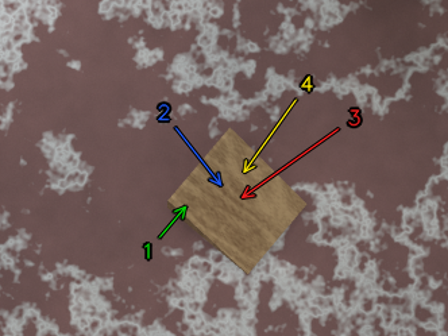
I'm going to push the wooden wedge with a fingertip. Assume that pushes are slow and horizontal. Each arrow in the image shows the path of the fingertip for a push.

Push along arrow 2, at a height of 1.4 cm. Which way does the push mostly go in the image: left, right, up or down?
down

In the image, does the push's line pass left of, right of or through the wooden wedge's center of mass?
Through it

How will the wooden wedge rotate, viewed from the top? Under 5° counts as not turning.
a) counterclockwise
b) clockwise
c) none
c
